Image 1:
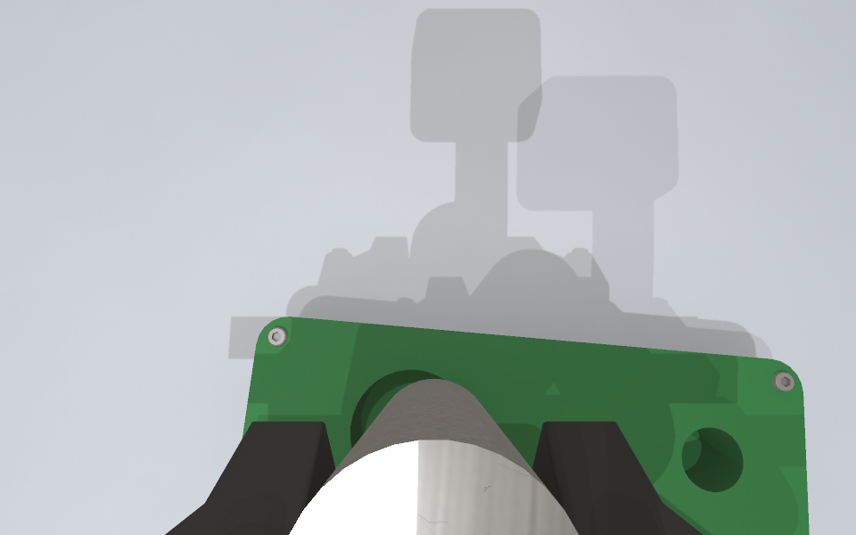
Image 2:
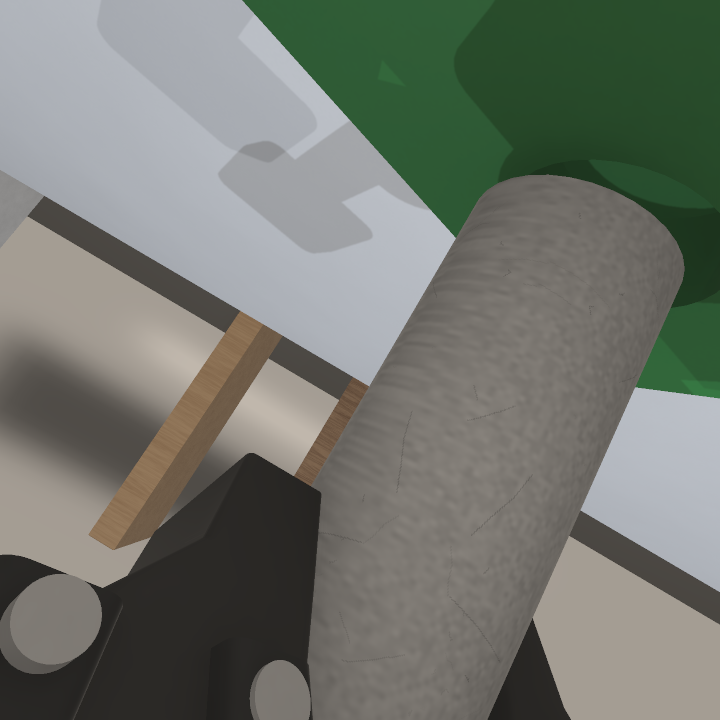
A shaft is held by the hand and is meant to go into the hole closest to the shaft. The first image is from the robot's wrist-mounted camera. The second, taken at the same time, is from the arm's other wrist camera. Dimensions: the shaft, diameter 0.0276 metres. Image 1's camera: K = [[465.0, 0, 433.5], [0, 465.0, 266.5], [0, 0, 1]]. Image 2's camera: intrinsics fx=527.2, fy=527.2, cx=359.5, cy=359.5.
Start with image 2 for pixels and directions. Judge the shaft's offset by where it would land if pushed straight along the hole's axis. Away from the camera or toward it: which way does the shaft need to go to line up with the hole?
away

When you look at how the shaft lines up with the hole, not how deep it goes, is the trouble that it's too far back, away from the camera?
No

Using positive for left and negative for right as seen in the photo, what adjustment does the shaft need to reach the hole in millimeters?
-4.2 mm

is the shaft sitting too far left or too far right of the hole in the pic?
too far left
